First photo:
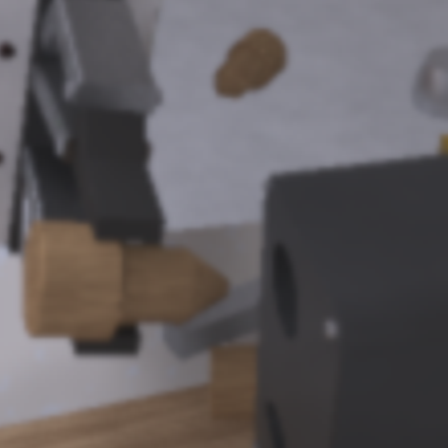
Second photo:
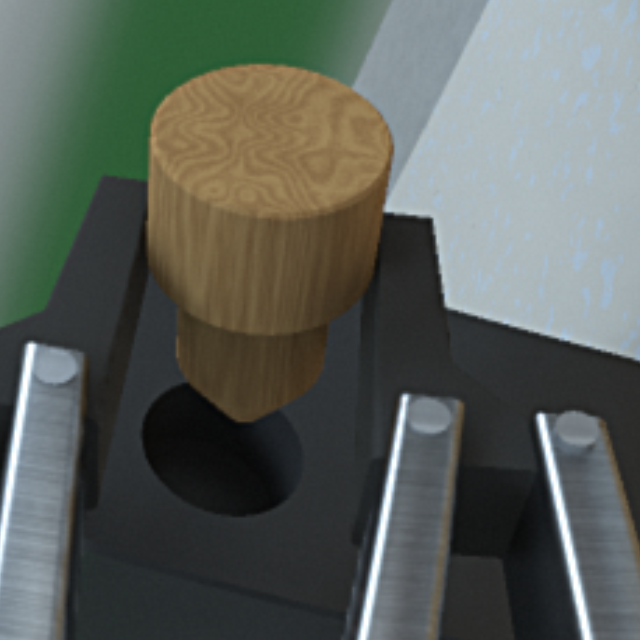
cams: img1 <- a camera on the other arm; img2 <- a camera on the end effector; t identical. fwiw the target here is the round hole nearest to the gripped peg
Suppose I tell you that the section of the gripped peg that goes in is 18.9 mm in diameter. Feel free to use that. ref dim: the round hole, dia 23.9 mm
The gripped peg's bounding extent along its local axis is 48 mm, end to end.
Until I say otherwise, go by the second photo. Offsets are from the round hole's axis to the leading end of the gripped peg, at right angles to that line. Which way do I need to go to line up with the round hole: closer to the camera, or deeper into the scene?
Deeper into the scene.

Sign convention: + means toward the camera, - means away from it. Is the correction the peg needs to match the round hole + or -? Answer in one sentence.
The correction is -.

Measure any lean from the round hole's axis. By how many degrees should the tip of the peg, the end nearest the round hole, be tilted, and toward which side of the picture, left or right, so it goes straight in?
13° to the left
